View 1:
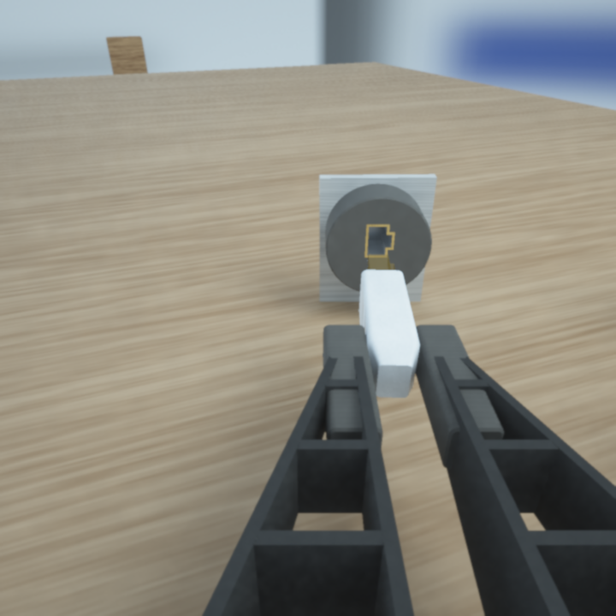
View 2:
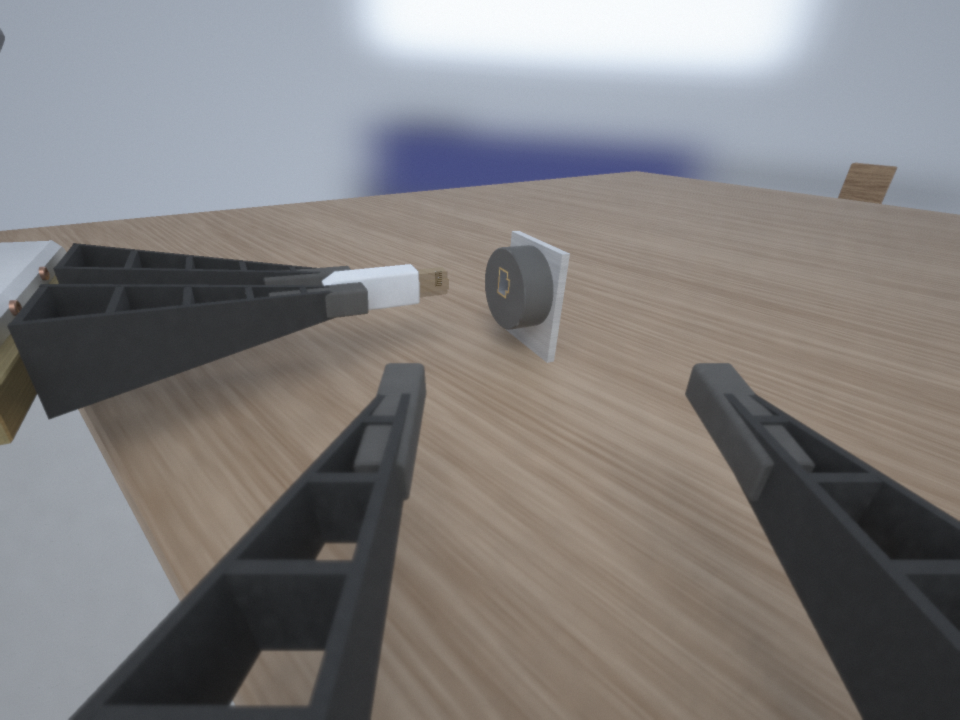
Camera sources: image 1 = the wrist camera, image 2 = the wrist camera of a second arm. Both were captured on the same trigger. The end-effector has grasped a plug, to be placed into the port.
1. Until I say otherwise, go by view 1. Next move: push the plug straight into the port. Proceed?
Not yet. Swing the plug's rear end 2 deg right, pivoting on its tip. Move the plug 2.5 mm right and 4.0 mm away from the camera. Then guide it straight in.
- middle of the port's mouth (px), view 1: (377, 241)
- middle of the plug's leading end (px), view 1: (376, 269)
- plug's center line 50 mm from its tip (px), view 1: (391, 364)
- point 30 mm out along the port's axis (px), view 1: (386, 277)
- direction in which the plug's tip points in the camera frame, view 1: [0.04, -0.56, 0.83]
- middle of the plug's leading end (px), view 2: (445, 280)
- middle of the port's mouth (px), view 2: (502, 282)
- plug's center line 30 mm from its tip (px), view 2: (384, 287)
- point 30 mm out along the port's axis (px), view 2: (448, 288)
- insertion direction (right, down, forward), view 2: [0.89, -0.16, 0.42]
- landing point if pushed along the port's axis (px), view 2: (499, 274)
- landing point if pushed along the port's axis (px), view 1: (368, 233)
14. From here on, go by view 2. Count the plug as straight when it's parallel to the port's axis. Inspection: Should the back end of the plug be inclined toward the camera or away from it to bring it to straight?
The back end should be inclined 2° toward the camera.
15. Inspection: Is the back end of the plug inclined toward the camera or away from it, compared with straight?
The back end is inclined 2° away from the camera.
